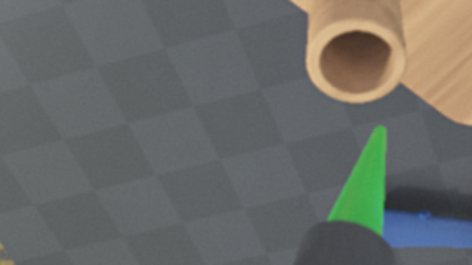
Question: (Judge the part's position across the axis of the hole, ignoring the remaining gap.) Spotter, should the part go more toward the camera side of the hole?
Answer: Yes

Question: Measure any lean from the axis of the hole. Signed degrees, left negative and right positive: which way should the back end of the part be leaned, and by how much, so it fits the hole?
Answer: +12°

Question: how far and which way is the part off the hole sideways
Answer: 3.3 mm right

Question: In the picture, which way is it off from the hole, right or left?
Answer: right
